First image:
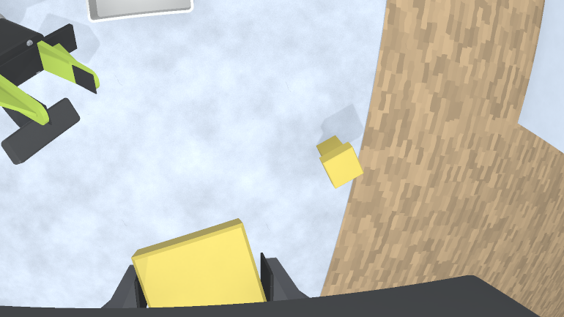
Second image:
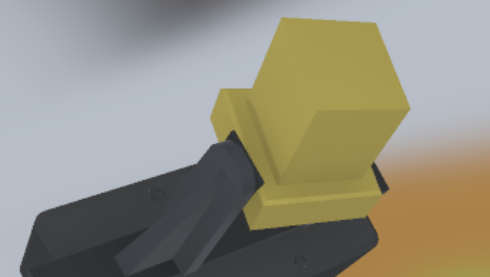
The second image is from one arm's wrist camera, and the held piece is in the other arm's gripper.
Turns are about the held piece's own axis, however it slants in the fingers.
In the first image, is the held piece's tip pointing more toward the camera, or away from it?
away

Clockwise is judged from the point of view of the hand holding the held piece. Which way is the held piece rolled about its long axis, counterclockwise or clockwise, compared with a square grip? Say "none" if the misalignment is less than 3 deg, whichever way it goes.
counterclockwise

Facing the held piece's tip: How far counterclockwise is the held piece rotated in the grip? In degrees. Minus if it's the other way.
-15
